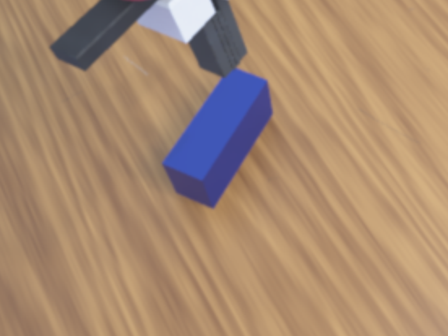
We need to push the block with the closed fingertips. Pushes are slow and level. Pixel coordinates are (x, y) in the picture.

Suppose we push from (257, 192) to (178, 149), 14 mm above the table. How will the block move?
It slides, and turns clockwise by about 55° (seen from above).
